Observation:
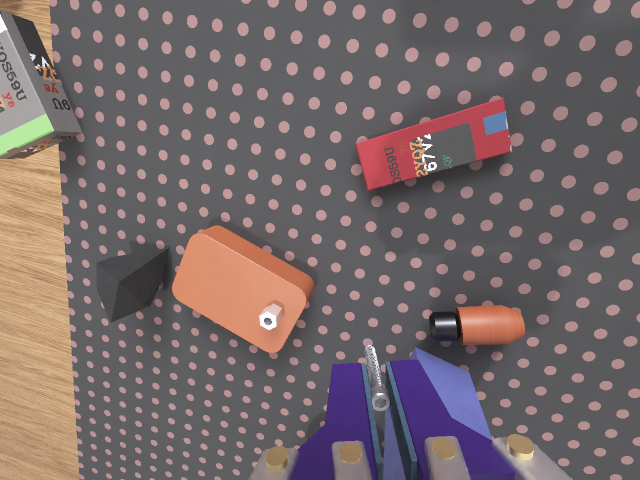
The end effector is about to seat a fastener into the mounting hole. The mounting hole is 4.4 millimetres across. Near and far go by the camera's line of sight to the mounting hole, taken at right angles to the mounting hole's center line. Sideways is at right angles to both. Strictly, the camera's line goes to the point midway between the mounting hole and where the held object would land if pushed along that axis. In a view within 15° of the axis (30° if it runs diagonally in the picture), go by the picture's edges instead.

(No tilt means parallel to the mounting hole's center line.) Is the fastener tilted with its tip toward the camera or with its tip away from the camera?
It's tilted 4° with its tip away from the camera.
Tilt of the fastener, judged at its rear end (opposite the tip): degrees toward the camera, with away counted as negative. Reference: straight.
4°
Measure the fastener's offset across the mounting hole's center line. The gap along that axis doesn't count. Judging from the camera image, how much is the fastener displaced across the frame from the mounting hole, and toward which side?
43.7 mm toward the right
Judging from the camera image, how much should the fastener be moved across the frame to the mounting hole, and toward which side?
43.7 mm toward the left
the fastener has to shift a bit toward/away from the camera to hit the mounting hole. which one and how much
away, 32.5 mm
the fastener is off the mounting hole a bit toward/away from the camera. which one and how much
toward, 32.5 mm
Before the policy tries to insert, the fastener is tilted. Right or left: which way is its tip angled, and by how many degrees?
Left, 9 degrees
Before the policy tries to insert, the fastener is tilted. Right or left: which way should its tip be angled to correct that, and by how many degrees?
Right, 9 degrees
